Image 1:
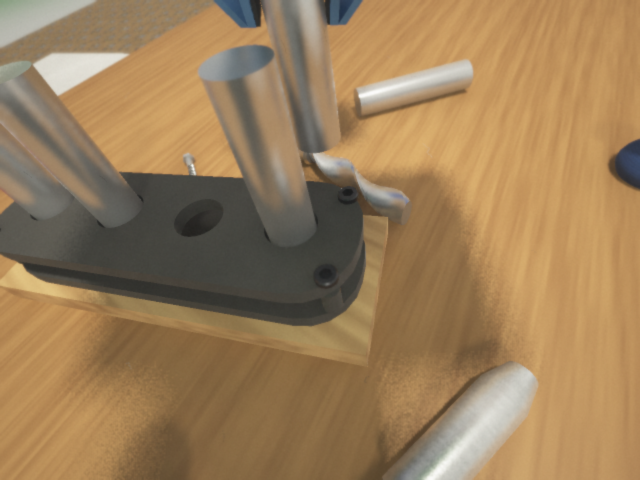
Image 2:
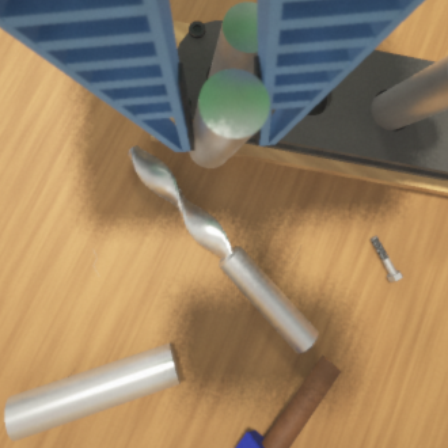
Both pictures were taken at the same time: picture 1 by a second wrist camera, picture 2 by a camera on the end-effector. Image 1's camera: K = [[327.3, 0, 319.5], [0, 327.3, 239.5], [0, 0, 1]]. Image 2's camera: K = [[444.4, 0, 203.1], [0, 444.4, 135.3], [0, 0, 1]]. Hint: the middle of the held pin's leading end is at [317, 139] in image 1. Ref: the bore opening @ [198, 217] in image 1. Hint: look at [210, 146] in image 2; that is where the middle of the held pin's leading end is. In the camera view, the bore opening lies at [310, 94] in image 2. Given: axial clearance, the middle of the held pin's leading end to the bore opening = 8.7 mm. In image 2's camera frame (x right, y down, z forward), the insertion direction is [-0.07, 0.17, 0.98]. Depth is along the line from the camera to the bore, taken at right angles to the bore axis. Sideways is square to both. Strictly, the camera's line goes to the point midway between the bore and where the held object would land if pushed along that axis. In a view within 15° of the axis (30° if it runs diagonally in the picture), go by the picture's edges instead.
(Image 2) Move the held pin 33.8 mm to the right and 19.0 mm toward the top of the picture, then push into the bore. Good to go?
Yes. It's already straight, so go ahead.
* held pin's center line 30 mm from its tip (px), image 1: [295, 15]
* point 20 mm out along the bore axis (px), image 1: [161, 158]
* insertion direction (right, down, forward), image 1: [0.15, 0.62, 0.77]
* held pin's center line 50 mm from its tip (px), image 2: [232, 106]
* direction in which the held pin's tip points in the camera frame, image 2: [-0.07, 0.17, 0.98]
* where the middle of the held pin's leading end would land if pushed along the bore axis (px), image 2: [207, 150]
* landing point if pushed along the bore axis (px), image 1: [322, 164]
